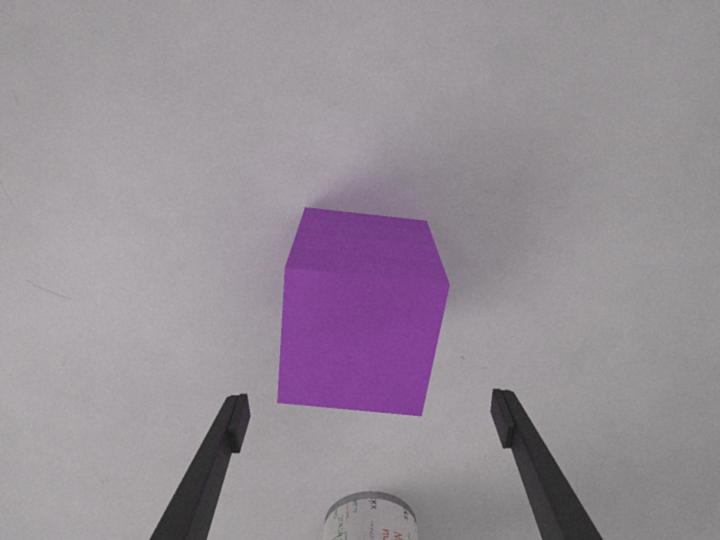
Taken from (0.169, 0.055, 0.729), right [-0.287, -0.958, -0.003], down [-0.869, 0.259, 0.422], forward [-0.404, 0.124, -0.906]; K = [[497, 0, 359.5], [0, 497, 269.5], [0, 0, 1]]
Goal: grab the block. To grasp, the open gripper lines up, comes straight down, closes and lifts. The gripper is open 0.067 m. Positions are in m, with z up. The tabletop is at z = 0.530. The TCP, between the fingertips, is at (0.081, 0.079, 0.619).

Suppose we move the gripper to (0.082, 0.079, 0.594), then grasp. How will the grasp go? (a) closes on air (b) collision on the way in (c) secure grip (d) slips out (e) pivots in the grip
a

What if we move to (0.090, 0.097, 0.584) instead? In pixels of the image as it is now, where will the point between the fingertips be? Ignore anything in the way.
(312, 324)

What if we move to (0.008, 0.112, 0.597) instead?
(339, 526)
